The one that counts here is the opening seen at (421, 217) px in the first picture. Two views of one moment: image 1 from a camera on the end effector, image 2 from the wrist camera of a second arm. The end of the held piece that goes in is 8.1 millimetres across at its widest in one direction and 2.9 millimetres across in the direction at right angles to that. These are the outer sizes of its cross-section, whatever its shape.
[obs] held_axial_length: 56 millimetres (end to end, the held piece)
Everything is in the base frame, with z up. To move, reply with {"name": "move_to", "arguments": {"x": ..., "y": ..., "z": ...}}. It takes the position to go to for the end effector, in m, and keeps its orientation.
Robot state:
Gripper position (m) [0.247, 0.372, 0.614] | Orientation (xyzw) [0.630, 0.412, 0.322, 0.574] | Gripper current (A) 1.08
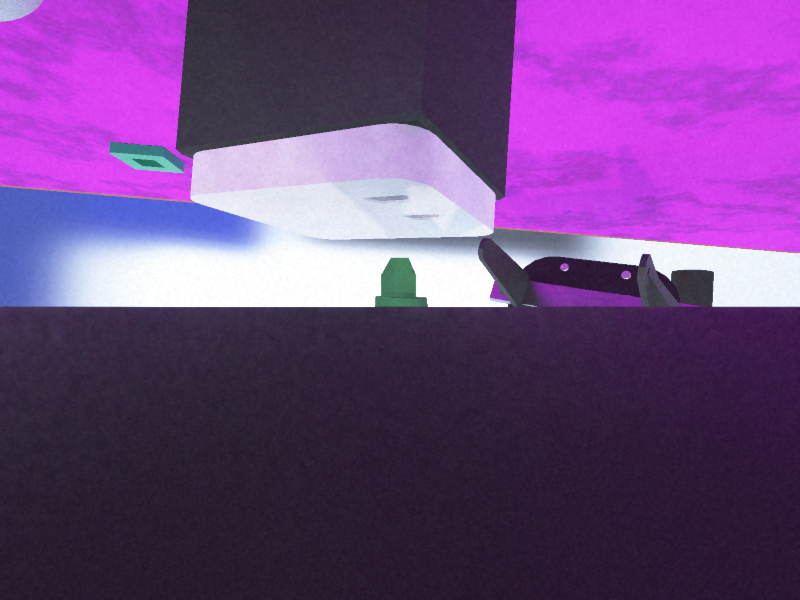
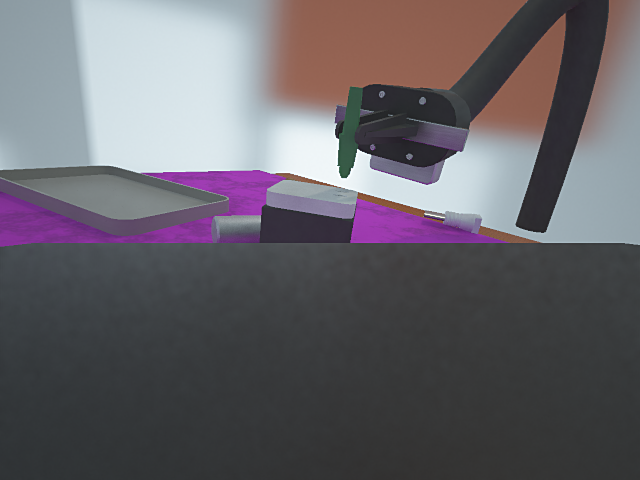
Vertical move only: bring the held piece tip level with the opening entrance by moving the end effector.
{"name": "move_to", "arguments": {"x": 0.247, "y": 0.372, "z": 0.604}}
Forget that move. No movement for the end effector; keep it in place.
{"name": "move_to", "arguments": {"x": 0.247, "y": 0.372, "z": 0.614}}
